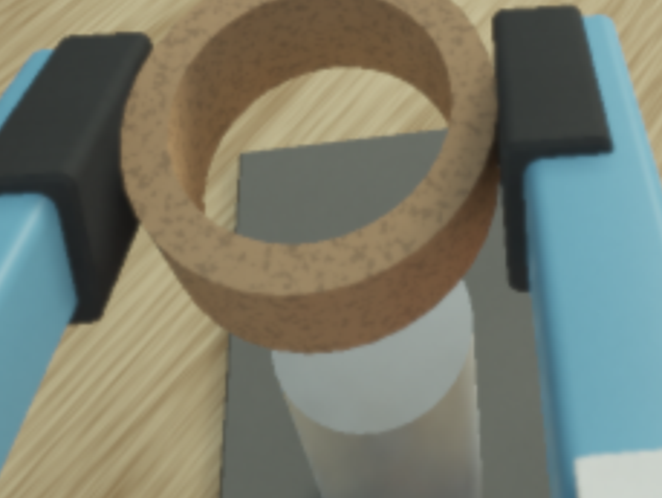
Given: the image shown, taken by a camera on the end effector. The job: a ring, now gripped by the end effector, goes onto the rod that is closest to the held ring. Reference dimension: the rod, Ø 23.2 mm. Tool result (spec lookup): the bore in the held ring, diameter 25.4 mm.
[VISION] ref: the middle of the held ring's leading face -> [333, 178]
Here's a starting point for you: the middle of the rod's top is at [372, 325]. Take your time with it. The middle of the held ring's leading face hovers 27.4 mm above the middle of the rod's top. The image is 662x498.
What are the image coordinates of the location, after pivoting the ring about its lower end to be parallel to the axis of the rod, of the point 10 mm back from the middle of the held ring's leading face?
[320, 122]
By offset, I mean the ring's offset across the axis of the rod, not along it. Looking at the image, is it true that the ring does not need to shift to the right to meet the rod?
No
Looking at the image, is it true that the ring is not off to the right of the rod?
Yes
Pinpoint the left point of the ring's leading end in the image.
[163, 227]
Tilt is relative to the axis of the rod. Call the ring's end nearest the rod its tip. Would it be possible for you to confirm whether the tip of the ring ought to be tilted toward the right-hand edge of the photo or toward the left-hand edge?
It ought to be tilted toward the left-hand edge.
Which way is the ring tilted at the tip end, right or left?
Right
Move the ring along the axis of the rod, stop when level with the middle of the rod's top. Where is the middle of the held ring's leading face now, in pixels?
[359, 301]
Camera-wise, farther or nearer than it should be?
Farther
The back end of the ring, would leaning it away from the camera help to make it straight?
Yes
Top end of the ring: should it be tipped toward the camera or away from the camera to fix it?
away
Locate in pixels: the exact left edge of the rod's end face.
[272, 356]
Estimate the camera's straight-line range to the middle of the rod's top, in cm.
13.5 cm
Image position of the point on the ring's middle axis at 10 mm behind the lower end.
[318, 130]
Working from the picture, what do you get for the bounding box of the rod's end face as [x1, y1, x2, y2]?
[271, 231, 472, 433]
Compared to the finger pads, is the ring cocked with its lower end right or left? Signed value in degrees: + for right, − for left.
0
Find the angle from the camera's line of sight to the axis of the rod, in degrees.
24
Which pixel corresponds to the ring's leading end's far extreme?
[304, 42]
